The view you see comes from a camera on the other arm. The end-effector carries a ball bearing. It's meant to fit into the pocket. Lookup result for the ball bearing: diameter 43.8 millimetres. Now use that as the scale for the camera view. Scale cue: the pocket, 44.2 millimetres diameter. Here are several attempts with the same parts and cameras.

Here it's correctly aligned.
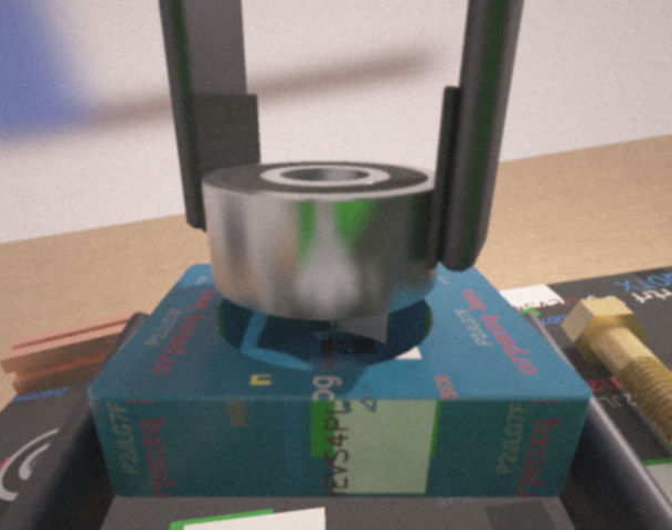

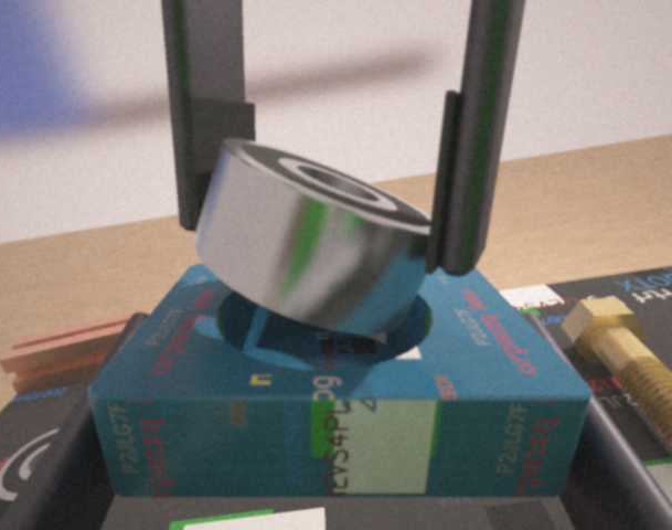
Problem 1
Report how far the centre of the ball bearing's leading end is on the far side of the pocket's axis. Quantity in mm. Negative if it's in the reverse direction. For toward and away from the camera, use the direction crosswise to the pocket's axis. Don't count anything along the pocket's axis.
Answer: 0.1
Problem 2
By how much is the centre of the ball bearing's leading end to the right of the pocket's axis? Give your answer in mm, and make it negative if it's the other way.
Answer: -4.1
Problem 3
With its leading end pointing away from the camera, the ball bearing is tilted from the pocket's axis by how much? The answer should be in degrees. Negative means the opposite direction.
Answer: 0
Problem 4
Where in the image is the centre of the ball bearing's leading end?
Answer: (304, 269)
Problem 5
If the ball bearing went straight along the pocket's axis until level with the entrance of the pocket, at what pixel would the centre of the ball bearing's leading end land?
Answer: (304, 307)
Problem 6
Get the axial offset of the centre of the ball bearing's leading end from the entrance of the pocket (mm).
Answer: 8.5 mm

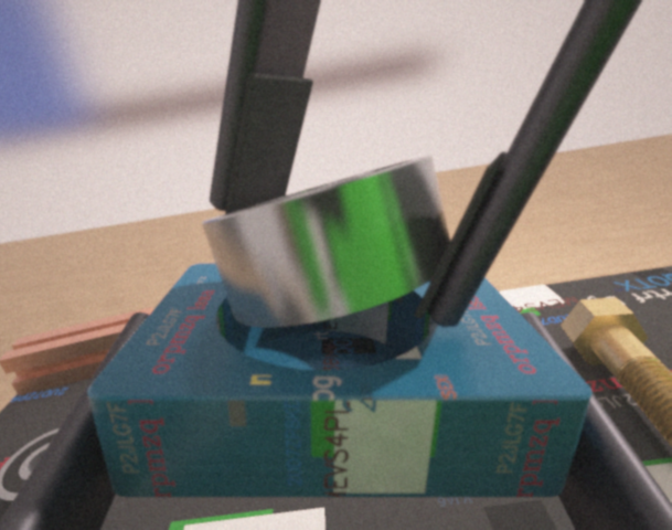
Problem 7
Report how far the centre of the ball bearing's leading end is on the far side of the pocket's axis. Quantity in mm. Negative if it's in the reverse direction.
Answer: -1.5
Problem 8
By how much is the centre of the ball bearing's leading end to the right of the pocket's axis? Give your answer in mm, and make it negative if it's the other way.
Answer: 3.3
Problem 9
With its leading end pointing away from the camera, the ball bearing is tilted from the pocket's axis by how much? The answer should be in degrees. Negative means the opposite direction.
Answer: -9
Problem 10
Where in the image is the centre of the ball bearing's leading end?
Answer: (340, 278)
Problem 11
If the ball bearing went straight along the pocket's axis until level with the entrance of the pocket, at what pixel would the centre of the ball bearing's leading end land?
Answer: (340, 310)
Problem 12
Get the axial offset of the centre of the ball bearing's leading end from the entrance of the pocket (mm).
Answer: 7.1 mm

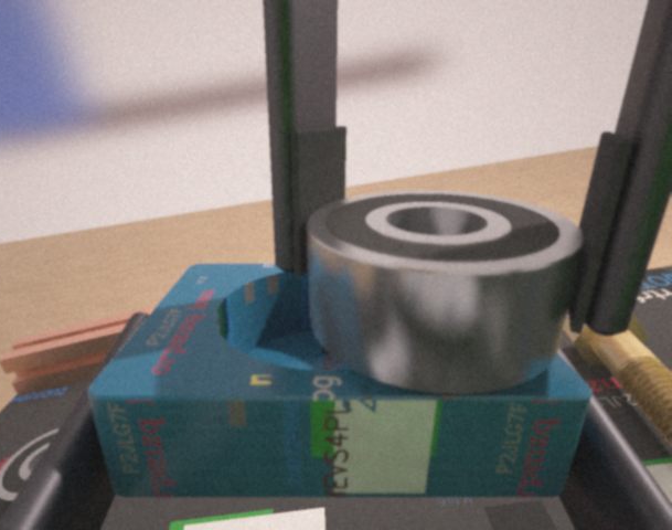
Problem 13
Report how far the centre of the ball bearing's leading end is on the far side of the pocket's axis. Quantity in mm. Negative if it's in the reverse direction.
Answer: -5.5
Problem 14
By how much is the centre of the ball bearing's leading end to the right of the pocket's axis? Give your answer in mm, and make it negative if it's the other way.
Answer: 20.1
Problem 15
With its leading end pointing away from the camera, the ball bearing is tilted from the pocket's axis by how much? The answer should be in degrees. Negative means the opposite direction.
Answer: 2
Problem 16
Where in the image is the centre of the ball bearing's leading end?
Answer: (426, 314)
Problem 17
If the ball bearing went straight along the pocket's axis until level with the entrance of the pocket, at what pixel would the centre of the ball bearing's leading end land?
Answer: (425, 326)
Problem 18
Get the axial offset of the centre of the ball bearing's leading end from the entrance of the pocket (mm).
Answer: 2.7 mm

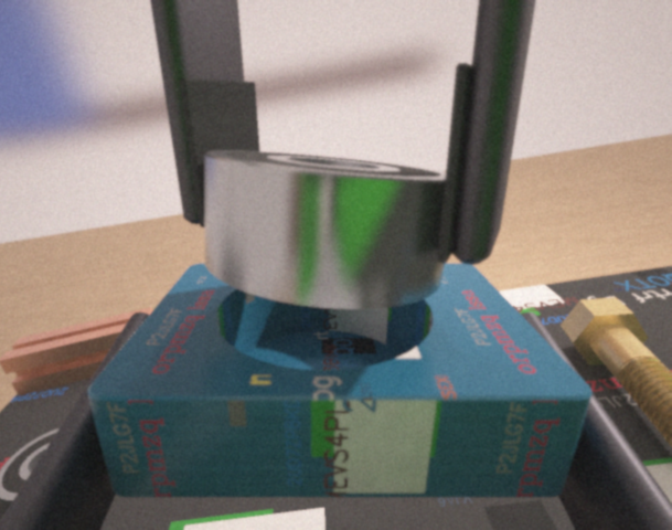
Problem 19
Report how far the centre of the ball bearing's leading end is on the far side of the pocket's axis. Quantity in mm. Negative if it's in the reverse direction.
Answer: -3.3
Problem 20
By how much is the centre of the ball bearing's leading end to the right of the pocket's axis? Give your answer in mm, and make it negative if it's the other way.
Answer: -0.2
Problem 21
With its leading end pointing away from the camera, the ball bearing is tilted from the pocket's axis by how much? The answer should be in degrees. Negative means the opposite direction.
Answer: -3
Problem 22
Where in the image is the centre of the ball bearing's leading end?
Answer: (323, 261)
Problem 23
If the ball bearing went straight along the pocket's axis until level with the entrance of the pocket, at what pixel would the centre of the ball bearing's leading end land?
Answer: (323, 314)
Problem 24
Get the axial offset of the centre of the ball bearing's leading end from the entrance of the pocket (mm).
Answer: 11.3 mm

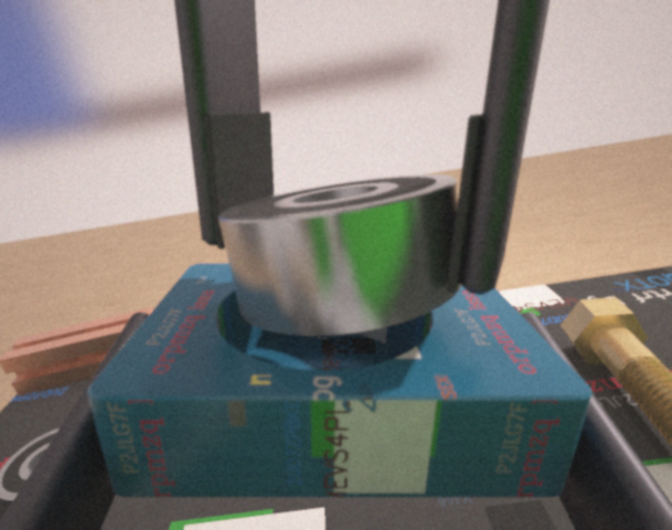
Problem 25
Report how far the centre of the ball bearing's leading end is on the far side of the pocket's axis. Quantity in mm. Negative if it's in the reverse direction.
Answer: -0.8
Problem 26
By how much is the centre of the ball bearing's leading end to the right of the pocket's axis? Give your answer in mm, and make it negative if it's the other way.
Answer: 4.8
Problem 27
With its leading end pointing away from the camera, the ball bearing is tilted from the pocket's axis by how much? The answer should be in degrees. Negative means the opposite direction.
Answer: -5
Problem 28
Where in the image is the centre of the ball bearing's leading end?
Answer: (347, 285)
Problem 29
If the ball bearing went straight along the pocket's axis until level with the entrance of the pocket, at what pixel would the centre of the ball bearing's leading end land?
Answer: (347, 309)
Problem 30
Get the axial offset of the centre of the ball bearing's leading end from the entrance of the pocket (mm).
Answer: 5.4 mm
